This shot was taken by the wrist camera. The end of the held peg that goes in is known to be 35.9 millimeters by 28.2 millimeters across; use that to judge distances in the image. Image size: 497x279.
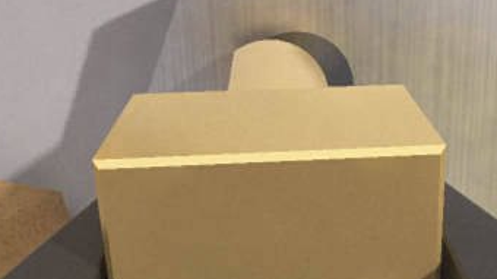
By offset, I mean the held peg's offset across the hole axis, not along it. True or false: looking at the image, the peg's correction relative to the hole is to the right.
True

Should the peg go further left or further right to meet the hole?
right

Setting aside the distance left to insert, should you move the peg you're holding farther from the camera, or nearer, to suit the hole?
Farther

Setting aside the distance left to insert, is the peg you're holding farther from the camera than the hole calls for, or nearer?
Nearer
